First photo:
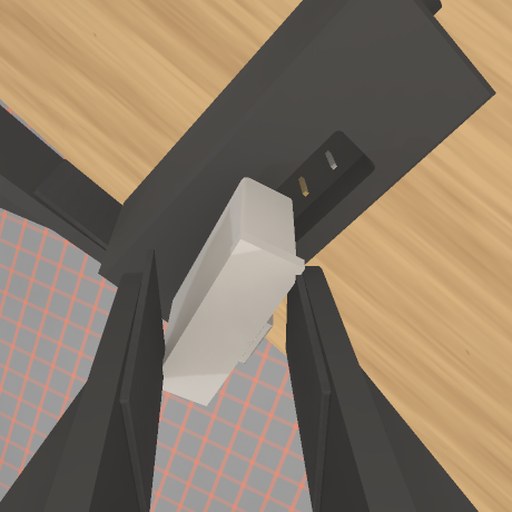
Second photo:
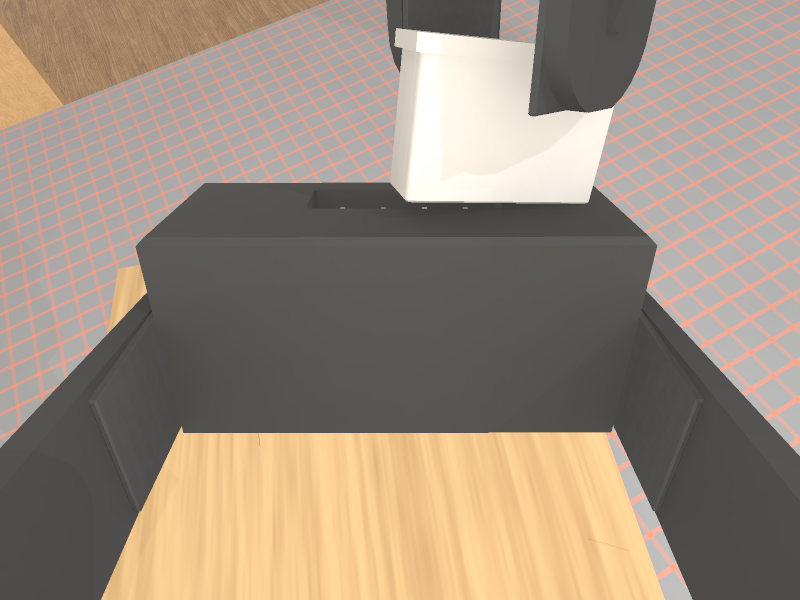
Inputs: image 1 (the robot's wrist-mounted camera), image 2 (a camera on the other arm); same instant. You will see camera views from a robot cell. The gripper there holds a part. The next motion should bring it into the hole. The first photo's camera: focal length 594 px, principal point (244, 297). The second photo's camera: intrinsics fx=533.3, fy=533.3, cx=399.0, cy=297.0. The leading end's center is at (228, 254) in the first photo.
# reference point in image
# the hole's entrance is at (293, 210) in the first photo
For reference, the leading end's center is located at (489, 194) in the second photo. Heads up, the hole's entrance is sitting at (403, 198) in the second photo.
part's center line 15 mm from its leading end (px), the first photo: (223, 312)
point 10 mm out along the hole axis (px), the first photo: (299, 239)
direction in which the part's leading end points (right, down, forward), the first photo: [0.03, -0.60, 0.80]
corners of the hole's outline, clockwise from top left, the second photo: (314, 189), (493, 189), (503, 208), (305, 208)
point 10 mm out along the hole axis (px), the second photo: (404, 127)
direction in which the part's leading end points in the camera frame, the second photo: [-0.10, 0.88, 0.46]
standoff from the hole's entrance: 1.5 mm
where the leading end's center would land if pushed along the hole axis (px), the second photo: (489, 204)
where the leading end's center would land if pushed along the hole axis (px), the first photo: (228, 249)

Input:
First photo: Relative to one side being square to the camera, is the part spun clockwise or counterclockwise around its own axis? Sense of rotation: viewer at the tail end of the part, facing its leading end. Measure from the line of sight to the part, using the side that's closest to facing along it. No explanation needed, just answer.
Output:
clockwise

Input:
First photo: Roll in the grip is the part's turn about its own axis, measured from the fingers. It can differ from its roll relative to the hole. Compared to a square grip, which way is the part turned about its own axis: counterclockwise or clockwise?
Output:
clockwise

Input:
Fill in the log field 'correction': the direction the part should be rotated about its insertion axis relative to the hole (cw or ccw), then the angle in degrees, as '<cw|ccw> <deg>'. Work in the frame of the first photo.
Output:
cw 15.5

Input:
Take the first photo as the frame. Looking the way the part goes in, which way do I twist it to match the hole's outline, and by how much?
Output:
Clockwise, 15.5°

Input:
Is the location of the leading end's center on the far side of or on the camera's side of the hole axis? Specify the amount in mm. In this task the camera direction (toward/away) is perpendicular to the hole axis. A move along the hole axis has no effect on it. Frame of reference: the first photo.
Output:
far side, 5.6 mm

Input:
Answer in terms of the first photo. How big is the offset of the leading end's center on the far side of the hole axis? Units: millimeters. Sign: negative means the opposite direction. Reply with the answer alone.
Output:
+5.6

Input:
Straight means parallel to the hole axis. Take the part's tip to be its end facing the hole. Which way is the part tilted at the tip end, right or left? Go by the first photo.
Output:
Right

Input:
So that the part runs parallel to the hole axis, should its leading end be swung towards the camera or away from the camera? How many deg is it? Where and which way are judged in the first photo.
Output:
away, 4.4°

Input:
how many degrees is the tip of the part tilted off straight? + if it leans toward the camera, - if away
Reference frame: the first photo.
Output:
+4.4°

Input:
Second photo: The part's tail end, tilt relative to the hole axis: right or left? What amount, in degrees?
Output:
right, 5.6°

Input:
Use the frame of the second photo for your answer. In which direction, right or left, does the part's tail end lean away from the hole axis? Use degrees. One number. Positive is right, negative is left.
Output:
+5.6
